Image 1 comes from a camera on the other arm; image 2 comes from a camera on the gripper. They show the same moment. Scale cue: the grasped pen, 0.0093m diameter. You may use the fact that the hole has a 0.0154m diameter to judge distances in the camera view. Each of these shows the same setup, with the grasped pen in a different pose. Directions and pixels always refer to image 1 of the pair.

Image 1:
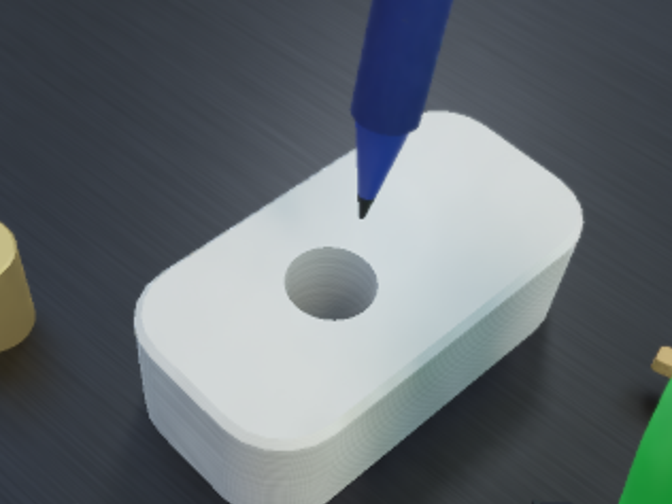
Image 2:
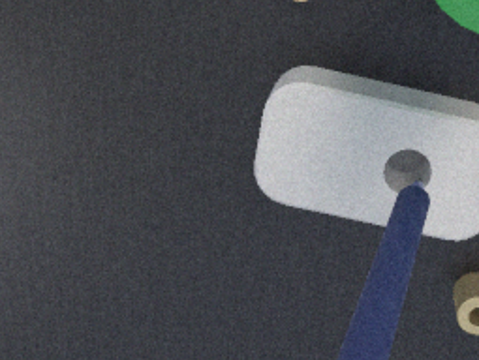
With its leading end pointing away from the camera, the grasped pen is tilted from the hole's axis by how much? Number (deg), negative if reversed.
-7
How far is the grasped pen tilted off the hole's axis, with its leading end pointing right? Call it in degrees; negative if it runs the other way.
-4
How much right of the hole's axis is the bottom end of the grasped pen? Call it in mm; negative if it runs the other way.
+3.3
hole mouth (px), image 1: (331, 282)
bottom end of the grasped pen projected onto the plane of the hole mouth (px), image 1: (347, 309)
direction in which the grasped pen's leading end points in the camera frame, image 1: [-0.13, 0.62, 0.77]

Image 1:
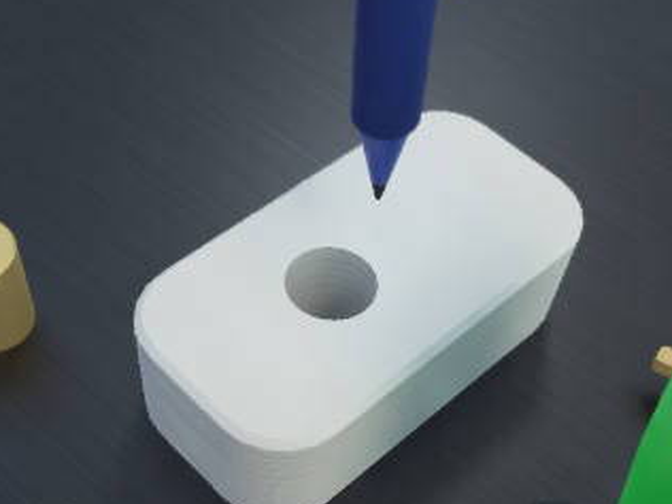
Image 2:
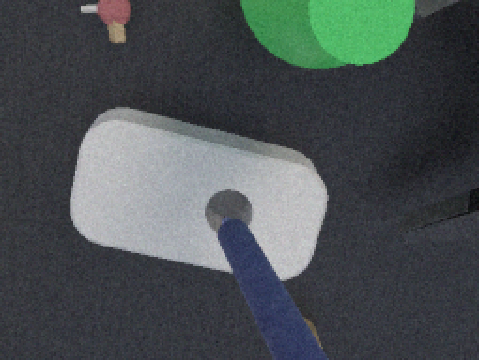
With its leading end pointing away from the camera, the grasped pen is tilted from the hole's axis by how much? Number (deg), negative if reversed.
+6
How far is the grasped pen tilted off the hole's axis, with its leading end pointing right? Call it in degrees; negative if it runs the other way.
+3
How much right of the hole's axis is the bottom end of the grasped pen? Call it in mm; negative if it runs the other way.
+5.3
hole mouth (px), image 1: (331, 282)
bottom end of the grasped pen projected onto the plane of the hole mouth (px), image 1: (363, 287)
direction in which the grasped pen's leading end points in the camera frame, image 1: [0.01, 0.45, 0.90]

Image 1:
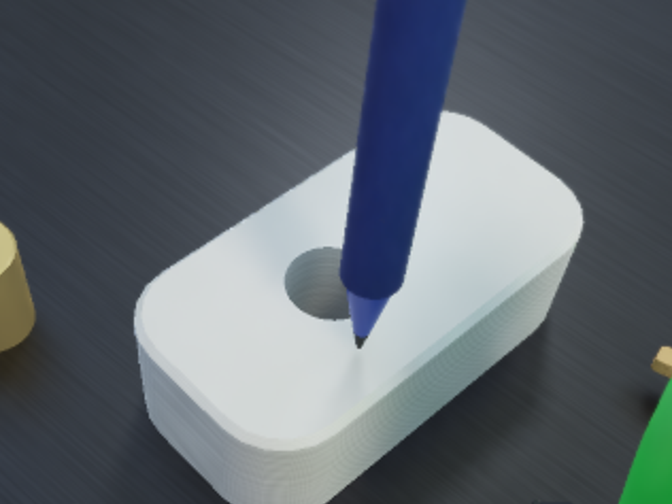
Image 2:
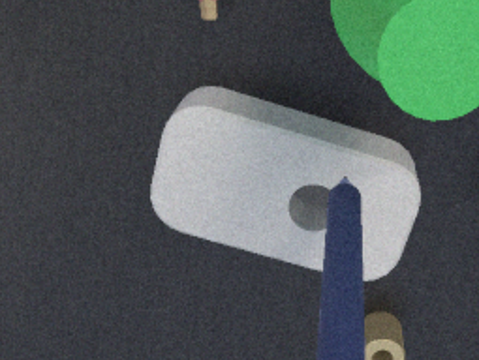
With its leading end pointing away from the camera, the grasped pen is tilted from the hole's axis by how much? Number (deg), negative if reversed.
-1
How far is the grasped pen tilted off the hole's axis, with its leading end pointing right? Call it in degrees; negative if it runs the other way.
0
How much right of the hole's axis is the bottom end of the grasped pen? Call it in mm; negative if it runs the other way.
+5.9
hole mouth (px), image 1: (331, 282)
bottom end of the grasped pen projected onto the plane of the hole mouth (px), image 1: (358, 350)
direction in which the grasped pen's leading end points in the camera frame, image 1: [-0.06, 0.54, 0.84]

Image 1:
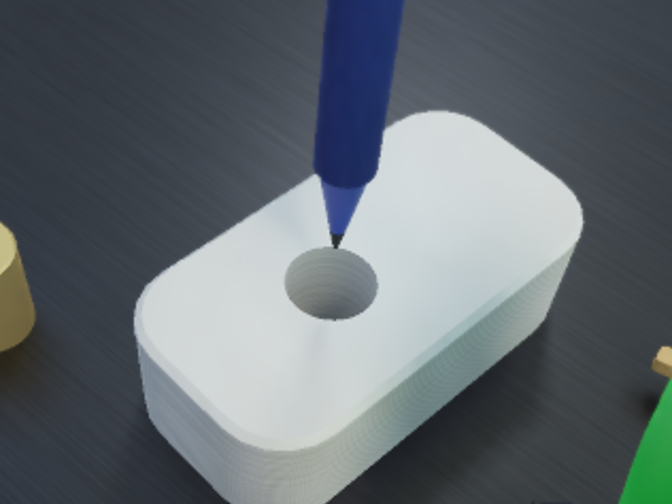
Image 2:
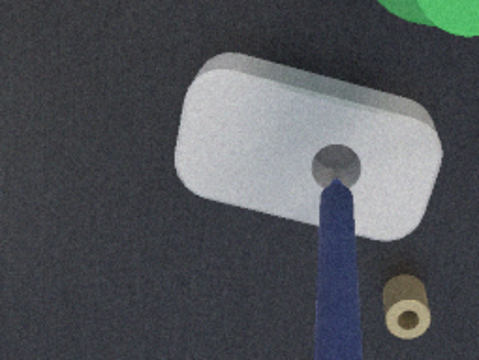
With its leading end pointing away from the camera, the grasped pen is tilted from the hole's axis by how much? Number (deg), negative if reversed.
0
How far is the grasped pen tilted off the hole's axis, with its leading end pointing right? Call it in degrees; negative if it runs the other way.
0
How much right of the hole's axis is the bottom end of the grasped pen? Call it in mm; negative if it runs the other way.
0.0
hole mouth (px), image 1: (331, 282)
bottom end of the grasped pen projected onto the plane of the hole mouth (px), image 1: (331, 282)
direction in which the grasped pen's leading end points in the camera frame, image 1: [-0.05, 0.53, 0.85]

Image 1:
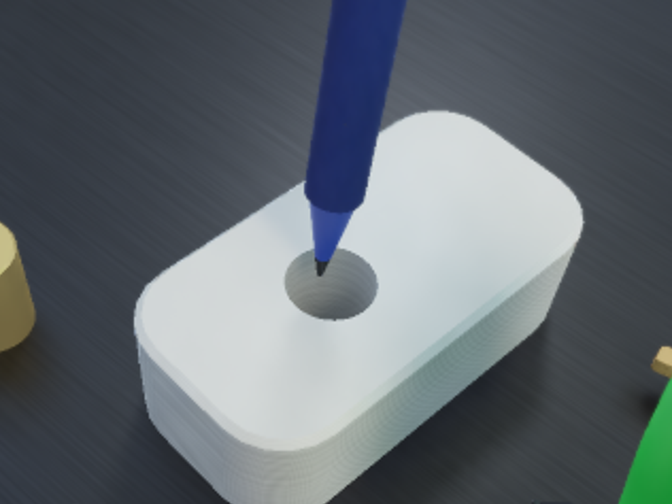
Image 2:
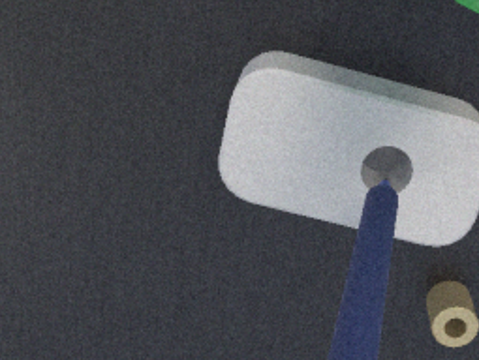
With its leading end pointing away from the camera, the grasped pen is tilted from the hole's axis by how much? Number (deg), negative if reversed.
-6
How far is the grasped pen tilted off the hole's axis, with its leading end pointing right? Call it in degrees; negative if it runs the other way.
-3
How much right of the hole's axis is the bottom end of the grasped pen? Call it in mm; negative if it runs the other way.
-2.0
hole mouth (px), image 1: (331, 282)
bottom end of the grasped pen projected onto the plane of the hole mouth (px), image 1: (319, 275)
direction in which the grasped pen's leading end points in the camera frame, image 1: [-0.11, 0.61, 0.78]

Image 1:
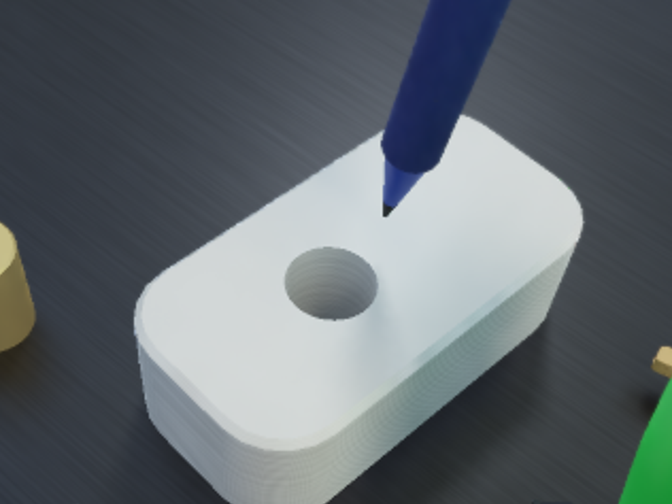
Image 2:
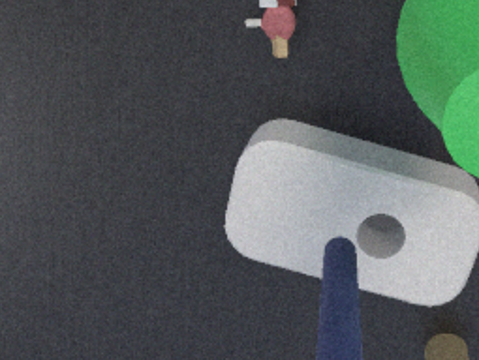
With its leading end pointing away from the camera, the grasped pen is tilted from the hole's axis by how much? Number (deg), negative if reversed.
+7
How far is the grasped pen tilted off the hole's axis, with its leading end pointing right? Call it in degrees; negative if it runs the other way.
-7
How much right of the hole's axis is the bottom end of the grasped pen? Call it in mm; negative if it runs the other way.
+7.1
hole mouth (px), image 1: (331, 282)
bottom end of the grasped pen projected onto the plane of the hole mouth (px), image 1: (380, 241)
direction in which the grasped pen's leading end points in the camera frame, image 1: [-0.15, 0.40, 0.91]
